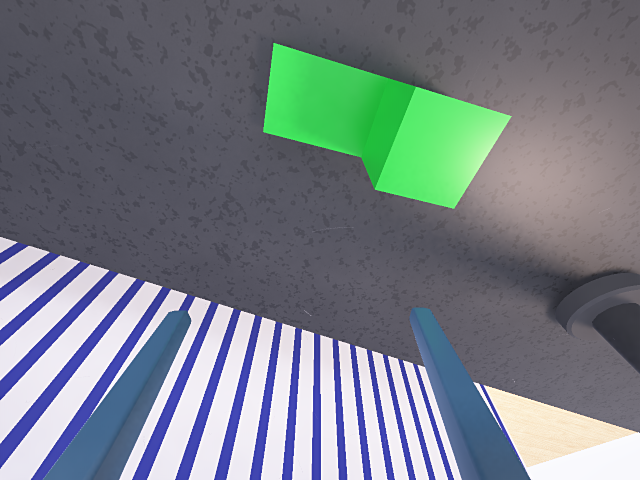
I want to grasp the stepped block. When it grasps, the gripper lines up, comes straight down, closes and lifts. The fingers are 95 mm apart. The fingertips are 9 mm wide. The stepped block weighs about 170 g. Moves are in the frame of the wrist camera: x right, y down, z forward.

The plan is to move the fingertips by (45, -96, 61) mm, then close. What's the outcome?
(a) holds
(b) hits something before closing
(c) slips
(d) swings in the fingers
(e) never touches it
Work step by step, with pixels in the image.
Open fingertips: (303, 145) and (446, 143)
Their height above the table: 18 mm
Way in: clear.
The fingers overlap it by 48 mm from their tips.
Width at the pads: 52 mm
Once gripped, the pads press on it about 15° from head-on.
Weight: about 170 g
Center of mass: (397, 131), 14 mm horizontally from the middle of where it's gripped
The pads can hold that.
Answer: a

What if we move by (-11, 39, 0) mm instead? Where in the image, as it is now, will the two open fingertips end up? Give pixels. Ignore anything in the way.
(163, 406) and (384, 404)

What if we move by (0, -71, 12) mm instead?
(202, 159) and (401, 156)
